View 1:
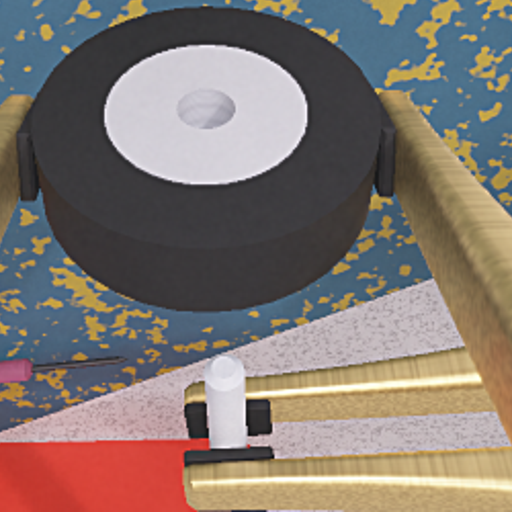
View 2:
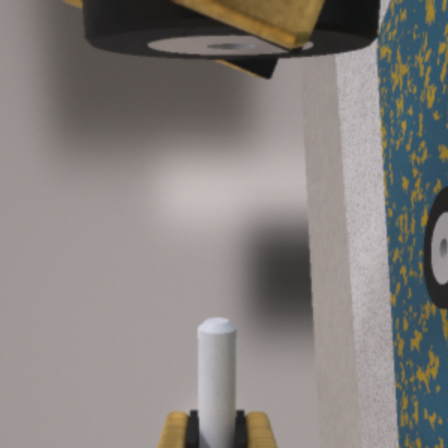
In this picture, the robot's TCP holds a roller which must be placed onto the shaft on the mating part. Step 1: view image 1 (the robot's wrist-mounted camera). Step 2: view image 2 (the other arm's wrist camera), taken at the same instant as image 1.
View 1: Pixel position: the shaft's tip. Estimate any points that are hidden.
[223, 367]

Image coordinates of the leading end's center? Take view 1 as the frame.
[206, 175]

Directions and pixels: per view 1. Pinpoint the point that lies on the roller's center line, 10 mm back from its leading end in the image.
[206, 121]

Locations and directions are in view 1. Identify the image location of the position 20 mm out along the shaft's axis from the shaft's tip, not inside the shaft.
[219, 292]

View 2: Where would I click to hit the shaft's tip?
[217, 320]

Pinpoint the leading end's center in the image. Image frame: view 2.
[230, 46]

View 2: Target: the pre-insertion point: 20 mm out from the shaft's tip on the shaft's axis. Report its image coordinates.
[217, 201]

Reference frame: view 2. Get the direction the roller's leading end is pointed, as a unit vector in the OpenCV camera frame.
[0.00, 0.94, 0.34]

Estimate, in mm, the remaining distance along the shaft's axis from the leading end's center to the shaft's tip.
43.1 mm

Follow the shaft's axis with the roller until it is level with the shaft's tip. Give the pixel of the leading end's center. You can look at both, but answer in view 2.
[229, 319]

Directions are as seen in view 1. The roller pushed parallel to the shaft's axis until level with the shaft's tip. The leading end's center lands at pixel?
[218, 356]

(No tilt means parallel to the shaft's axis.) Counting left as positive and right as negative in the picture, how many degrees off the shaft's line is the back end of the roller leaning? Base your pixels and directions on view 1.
-2°

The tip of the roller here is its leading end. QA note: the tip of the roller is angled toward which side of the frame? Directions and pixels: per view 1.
Left

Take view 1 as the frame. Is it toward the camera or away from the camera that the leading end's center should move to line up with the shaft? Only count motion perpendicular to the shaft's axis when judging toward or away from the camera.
toward

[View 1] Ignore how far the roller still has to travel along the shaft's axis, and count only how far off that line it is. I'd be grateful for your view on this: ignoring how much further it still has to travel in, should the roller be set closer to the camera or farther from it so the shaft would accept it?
closer

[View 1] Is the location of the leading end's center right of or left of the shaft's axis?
left

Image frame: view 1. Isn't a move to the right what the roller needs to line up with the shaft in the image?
Yes

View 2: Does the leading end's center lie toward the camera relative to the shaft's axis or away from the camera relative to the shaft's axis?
away
